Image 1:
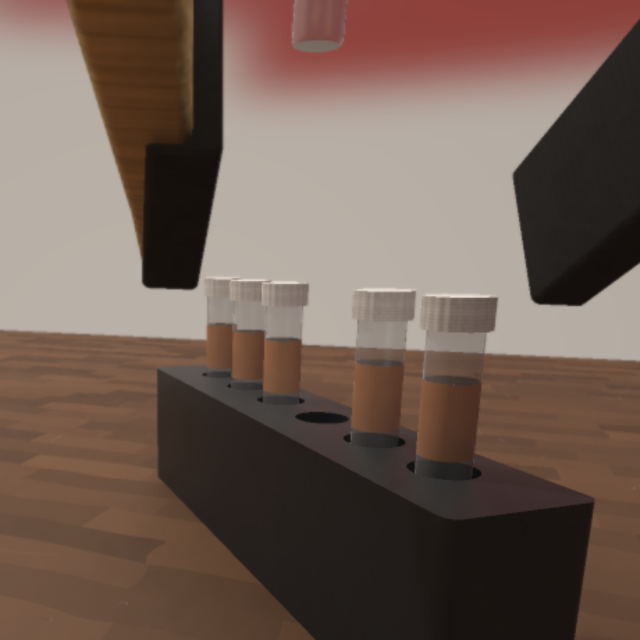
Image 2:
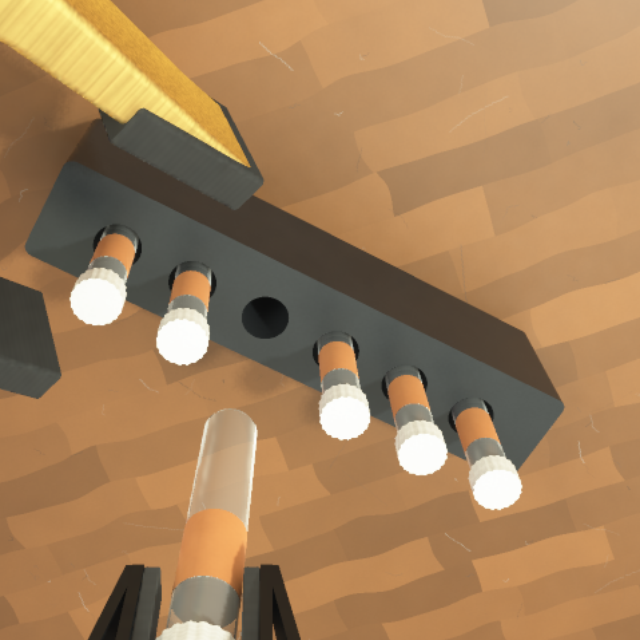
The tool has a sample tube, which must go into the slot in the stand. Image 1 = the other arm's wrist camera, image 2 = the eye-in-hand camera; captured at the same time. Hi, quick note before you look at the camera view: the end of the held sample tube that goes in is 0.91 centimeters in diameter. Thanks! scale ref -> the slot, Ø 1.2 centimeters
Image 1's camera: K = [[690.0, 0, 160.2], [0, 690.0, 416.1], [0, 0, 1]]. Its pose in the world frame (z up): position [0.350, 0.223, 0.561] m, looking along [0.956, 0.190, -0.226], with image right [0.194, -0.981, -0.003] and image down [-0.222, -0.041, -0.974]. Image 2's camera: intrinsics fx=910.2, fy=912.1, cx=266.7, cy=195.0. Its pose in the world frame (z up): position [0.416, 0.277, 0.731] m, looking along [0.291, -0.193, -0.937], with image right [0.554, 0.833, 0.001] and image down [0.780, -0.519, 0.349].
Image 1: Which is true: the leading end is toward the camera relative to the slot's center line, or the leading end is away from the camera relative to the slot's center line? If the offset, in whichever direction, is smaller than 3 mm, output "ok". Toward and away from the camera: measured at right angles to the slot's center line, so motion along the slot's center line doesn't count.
Toward
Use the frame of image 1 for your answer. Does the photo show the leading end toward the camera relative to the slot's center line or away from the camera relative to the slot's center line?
Toward
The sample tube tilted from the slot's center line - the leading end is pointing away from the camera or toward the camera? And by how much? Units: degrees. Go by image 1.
Away, 1.4 deg
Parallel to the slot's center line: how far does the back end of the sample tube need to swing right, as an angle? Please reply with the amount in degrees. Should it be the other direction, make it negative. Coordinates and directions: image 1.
-2.5
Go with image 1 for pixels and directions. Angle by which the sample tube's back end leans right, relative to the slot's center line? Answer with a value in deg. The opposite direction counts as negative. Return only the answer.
2.5
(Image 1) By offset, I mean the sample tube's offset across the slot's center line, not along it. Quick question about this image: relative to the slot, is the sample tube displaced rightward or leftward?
It's displaced leftward.
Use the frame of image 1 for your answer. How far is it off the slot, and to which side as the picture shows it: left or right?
4.4 mm to the left
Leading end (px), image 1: [316, 46]
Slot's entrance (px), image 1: [321, 417]
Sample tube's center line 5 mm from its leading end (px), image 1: [319, 15]
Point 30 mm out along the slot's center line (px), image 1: [328, 283]
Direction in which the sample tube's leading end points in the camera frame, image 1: [-0.03, 0.97, 0.26]
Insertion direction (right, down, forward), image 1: [0.00, 0.97, 0.23]
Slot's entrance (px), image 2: [265, 318]
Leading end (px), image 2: [231, 429]
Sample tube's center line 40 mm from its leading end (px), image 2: [204, 610]
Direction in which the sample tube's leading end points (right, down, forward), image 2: [0.05, -0.35, 0.94]
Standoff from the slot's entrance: 72.9 mm
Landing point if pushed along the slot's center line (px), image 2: [241, 254]
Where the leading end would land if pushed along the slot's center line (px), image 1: [299, 436]
